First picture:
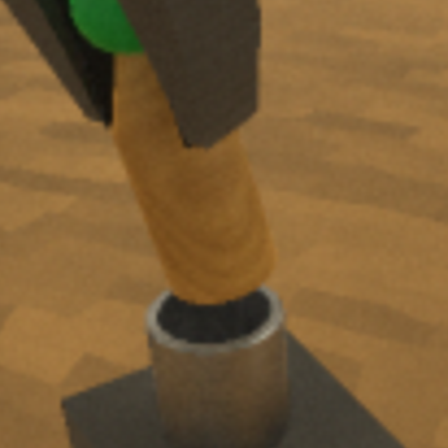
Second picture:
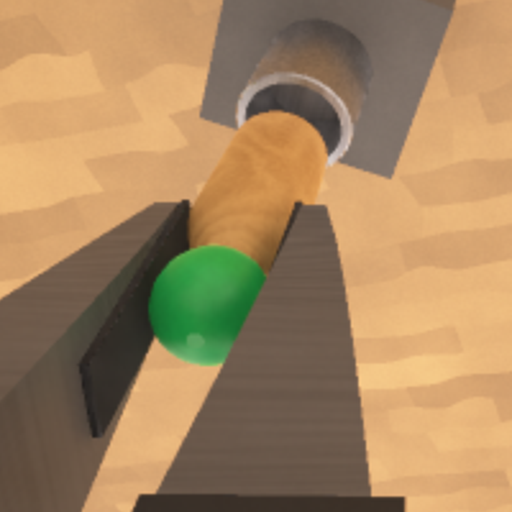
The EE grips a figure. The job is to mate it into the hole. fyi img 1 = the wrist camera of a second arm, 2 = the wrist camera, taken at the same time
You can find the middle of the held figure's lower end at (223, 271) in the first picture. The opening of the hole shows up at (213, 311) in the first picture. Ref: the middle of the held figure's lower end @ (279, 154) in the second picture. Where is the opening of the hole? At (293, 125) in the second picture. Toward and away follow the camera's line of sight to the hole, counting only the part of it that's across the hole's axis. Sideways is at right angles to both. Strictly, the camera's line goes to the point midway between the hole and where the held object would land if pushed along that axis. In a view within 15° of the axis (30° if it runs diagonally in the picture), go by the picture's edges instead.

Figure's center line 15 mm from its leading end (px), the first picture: (194, 185)
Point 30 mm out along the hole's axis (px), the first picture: (193, 123)
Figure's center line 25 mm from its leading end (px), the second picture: (246, 229)
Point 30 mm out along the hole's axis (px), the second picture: (241, 238)
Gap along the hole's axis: 6 mm
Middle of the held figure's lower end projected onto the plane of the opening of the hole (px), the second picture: (289, 134)
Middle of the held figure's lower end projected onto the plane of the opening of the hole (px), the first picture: (227, 307)

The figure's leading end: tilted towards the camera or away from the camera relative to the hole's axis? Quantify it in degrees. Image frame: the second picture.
11 degrees away

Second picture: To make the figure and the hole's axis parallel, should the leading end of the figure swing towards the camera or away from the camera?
Towards

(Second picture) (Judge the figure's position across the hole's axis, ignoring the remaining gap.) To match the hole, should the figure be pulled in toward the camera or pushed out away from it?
Pulled in

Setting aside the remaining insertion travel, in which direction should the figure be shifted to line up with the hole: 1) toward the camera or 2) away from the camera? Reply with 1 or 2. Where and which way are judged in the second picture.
1

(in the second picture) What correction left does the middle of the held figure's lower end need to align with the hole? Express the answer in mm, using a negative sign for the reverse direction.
0

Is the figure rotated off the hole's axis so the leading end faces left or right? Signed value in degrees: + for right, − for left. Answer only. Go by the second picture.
0

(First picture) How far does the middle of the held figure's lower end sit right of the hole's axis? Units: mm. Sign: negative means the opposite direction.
2

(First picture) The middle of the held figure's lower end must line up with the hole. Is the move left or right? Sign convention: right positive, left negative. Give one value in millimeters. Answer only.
-2
